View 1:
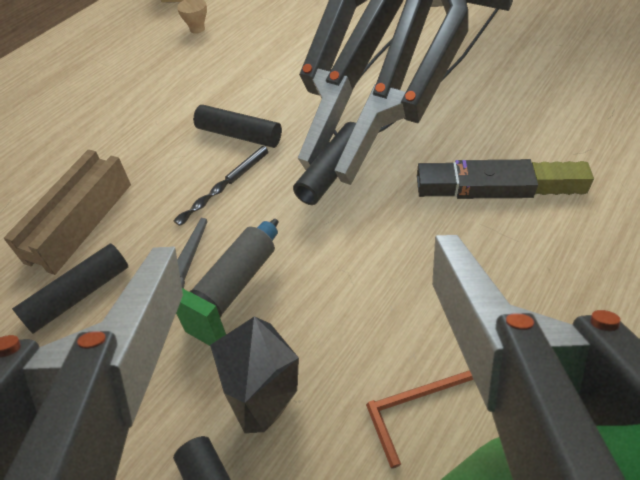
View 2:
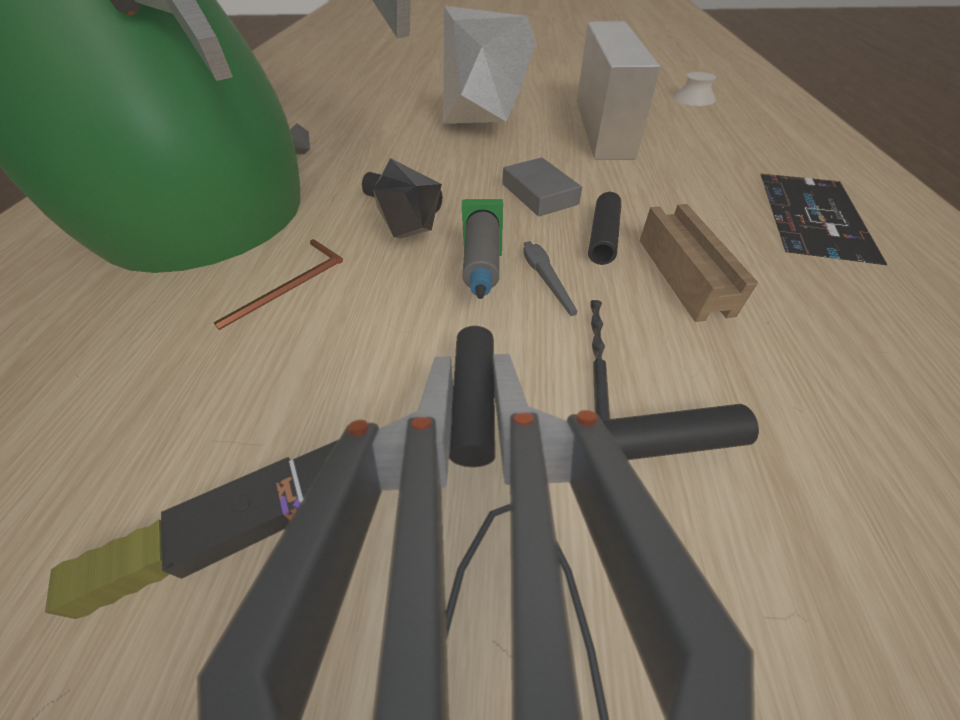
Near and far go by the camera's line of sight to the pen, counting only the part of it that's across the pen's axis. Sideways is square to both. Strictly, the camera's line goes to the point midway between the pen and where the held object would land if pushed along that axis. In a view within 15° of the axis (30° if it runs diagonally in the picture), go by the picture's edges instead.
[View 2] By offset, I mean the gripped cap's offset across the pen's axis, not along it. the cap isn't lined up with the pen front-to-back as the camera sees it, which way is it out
back, away from the camera
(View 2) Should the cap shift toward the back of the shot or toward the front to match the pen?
Toward the front
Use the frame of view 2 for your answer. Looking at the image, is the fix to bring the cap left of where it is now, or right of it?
The fix is to bring it right.
